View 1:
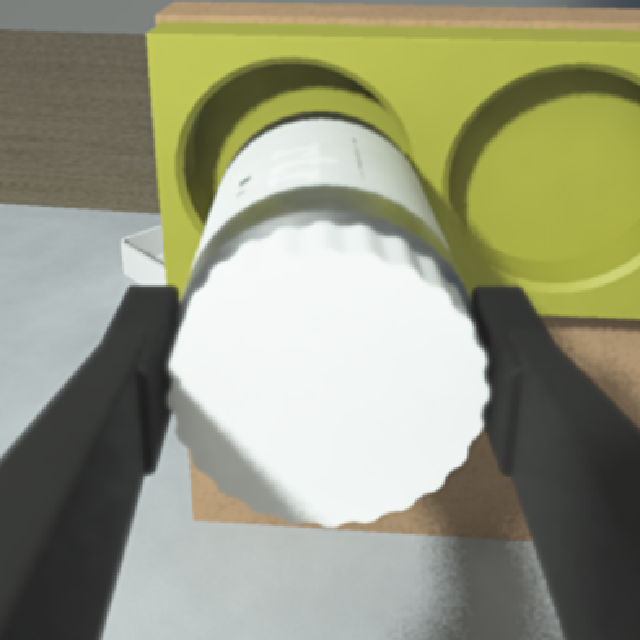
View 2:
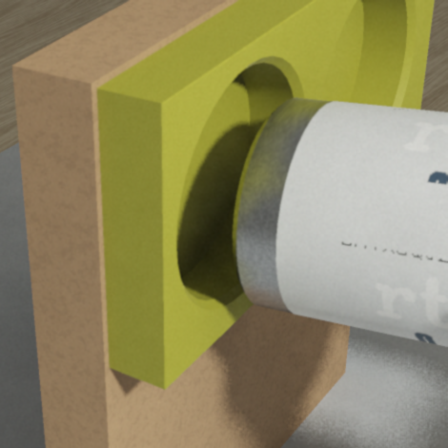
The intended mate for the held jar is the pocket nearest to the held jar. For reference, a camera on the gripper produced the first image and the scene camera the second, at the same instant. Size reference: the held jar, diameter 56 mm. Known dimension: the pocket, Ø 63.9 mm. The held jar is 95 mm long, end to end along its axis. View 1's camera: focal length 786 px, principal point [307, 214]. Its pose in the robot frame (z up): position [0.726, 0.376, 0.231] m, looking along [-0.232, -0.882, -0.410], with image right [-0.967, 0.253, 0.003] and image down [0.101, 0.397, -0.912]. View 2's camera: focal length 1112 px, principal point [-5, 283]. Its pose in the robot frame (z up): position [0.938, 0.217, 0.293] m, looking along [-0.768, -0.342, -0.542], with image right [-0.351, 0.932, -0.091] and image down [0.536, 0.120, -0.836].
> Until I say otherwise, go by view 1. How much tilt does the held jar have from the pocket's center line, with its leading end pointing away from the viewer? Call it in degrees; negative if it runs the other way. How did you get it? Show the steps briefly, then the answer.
If it were straight, the held jar would be seen about 24° from end-on
It's seen about 19° from end-on
Its tail end leans 24 - 19 = 5° toward the viewer, so its leading end points away from the viewer
Answer: 5

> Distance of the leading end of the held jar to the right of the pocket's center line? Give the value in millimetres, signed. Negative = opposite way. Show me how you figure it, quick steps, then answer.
Leading end at [319, 207], pocket at [293, 176]
Gap along the axis ≈ 4.8 mm
Pushed straight in, it lands at [320, 201]
Its miss has a component of 31.0 px to the right
Scale that way ≈ 3.54 px/mm
Offset = 31.0 / 3.54 = 8.8 mm
Answer: 8.8

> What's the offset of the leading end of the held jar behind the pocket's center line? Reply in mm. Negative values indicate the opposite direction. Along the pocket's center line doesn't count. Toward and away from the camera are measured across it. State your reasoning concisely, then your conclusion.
View 1: leading end at [319, 207], pocket at [293, 176]
View 2: leading end at [275, 202], pocket at [245, 186]
Let g be the gap along the axis, d the offset away from view 1's camera, and s the offset to the right in view 1
s ≈ 8.8 mm
In view 1 it looks 6.6 mm out along the axis: 0.38 g + 0.93 d - 0.05 s = 6.6
In view 2 it looks 8.6 mm out along the axis: 0.91 g + 0.15 d + 0.39 s = 8.6
Solving: g = 4.8 mm, d = 5.6 mm
Answer: 5.6

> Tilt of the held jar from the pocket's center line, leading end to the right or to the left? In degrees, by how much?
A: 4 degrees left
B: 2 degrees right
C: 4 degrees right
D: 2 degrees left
A
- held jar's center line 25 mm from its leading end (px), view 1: [320, 241]
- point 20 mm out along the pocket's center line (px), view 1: [286, 204]
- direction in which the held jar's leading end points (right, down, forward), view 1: [0.00, -0.34, 0.94]
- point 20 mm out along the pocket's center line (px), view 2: [316, 205]
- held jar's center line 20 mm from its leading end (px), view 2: [348, 214]
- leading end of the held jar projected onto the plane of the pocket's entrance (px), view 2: [258, 198]
